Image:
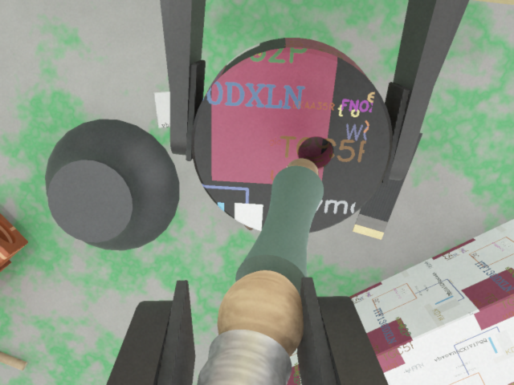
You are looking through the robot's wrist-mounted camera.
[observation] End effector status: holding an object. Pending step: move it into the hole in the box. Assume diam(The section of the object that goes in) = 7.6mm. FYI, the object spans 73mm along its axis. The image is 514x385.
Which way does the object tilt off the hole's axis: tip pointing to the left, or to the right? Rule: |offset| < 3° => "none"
right
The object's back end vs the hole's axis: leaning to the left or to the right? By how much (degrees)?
9° left
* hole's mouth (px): (315, 153)
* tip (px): (302, 173)
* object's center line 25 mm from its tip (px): (285, 232)
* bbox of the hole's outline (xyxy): [298, 137, 332, 169]
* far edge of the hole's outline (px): (317, 168)
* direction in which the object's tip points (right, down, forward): [0.21, -0.47, 0.86]
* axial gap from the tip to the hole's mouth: 11 mm
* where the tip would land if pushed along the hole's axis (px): (300, 154)
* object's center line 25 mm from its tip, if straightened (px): (308, 233)
